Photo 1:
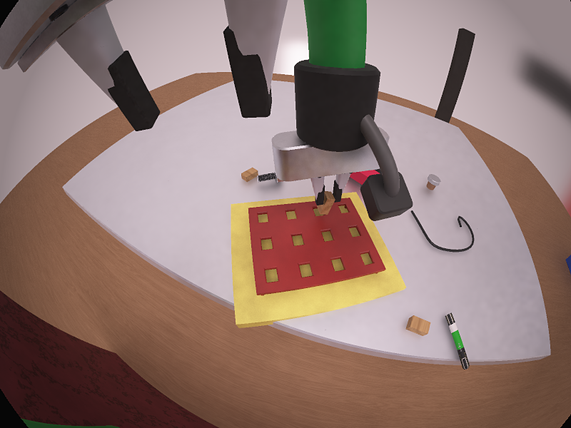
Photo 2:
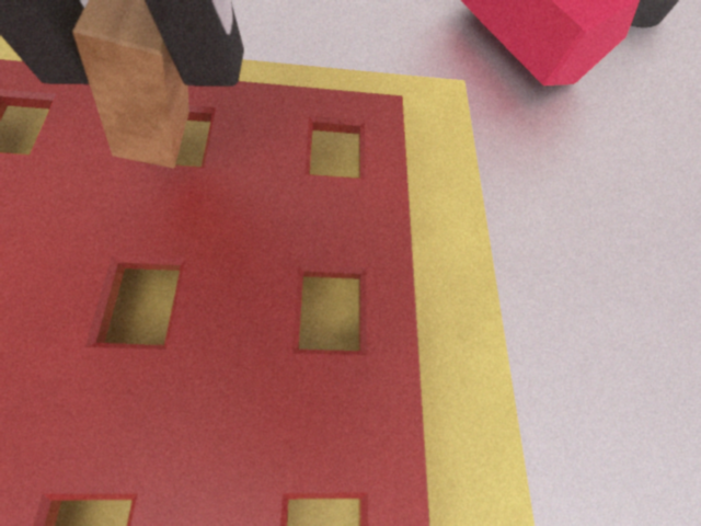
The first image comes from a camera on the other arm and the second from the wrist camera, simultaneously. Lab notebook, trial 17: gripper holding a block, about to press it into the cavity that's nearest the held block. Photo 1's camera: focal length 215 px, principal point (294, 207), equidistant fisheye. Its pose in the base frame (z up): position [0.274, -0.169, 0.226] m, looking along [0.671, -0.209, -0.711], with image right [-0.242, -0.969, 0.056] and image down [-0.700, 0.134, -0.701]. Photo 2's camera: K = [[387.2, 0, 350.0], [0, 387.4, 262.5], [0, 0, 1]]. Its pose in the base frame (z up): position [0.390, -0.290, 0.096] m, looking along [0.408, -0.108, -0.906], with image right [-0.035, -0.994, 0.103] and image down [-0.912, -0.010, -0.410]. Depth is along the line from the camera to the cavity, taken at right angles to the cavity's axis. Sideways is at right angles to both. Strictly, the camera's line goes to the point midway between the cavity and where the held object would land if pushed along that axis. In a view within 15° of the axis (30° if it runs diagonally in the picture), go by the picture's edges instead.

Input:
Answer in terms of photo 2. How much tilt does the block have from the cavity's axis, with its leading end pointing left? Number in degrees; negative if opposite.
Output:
12

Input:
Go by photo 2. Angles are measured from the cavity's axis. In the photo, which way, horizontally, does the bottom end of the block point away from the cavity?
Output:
Left

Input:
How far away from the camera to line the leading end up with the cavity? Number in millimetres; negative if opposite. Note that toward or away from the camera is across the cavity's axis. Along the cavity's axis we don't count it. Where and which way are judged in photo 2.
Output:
9.0

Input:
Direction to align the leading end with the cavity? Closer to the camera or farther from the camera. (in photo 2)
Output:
farther
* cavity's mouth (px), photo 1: (318, 210)
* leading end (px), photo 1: (322, 210)
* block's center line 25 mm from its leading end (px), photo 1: (329, 195)
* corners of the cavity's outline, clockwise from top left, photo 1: (312, 206), (321, 206), (324, 214), (315, 215)
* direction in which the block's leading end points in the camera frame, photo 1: [-0.27, 0.72, 0.64]
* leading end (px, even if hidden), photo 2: (153, 133)
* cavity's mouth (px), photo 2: (179, 133)
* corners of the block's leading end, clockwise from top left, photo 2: (134, 101), (186, 114), (172, 167), (115, 155)
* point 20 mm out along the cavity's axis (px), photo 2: (147, 58)
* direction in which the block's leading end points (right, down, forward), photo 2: [-0.32, 0.41, 0.86]
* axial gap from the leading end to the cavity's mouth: 11.2 mm
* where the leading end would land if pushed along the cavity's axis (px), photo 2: (171, 169)
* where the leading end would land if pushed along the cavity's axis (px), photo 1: (320, 216)

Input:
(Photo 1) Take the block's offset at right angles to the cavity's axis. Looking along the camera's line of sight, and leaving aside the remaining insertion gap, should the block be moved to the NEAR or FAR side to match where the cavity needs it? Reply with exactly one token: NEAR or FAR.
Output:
FAR

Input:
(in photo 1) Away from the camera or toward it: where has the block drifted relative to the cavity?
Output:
Toward it
